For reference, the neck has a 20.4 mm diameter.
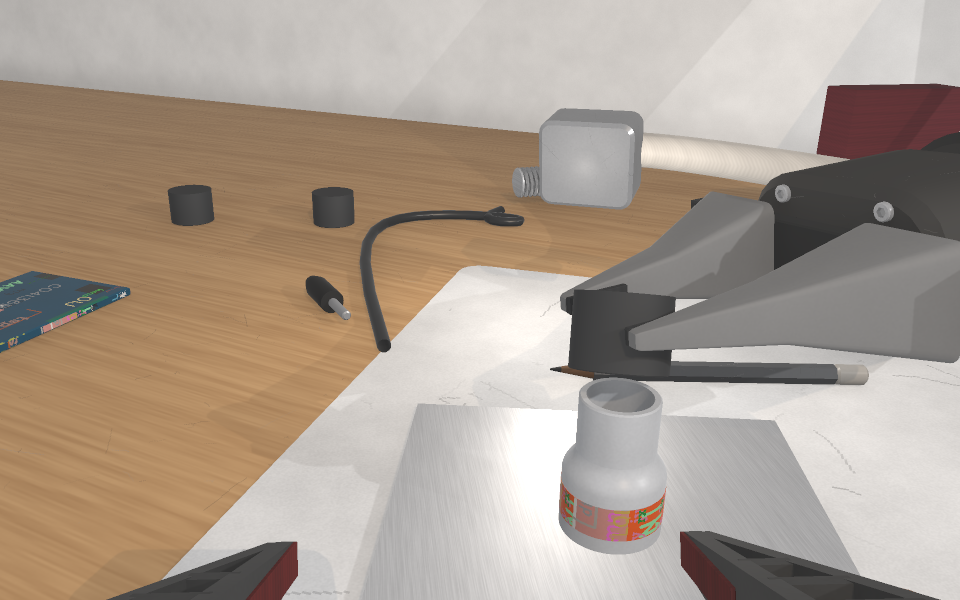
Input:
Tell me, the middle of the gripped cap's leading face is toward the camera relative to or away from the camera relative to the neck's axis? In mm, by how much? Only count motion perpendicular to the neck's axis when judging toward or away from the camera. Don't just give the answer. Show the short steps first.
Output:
Bottom at (618, 371), neck at (620, 395)
Gap along the axis ≈ 6.9 mm
Pushed straight on, it lands at (616, 396)
Its miss has a component of 1.5 px toward the camera
Scale that way ≈ 1.89 px/mm
Offset = 1.5 / 1.89 = 0.8 mm
Answer: Toward, 0.8 mm
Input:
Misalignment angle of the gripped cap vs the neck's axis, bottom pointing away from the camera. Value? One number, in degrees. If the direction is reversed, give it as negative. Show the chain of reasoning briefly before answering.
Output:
If it were straight, the gripped cap would be seen about 64° from end-on
It's seen about 86° from end-on
Its upper end leans 86 - 64 = 22° away from the camera, so its bottom points toward the camera
Answer: -22
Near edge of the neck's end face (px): (619, 414)
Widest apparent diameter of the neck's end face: 81 px
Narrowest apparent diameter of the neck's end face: 37 px
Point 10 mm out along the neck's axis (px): (624, 358)
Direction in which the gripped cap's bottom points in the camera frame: [-0.08, 1.00, -0.01]
